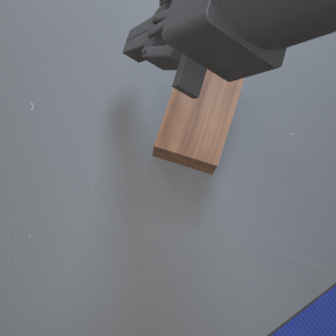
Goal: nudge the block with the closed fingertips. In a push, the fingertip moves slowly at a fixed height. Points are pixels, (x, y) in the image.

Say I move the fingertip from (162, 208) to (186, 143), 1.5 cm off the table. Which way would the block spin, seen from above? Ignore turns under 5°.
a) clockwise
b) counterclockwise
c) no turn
c
